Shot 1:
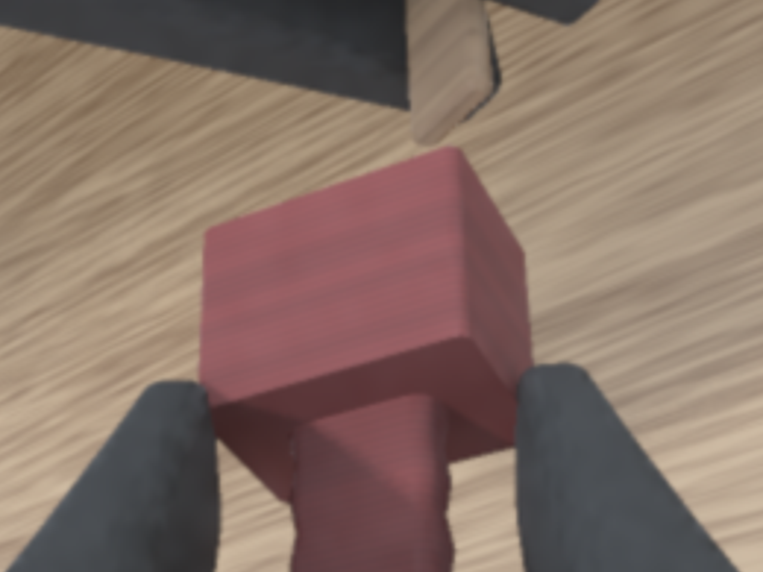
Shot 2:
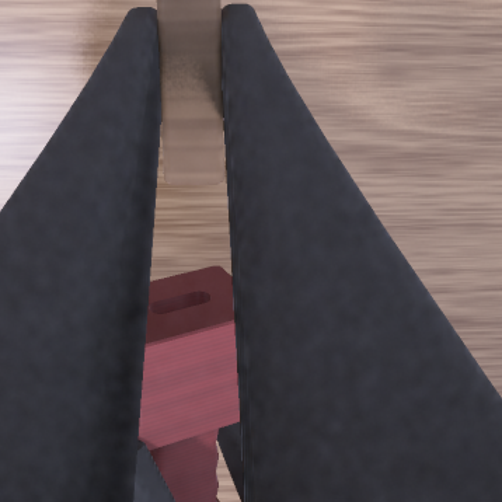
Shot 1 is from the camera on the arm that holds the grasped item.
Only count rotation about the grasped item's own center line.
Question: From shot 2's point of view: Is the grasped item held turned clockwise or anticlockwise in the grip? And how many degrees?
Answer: Clockwise, 22.6°
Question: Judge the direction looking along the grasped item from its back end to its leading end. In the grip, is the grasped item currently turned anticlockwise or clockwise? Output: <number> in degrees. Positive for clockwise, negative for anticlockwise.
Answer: -22.6
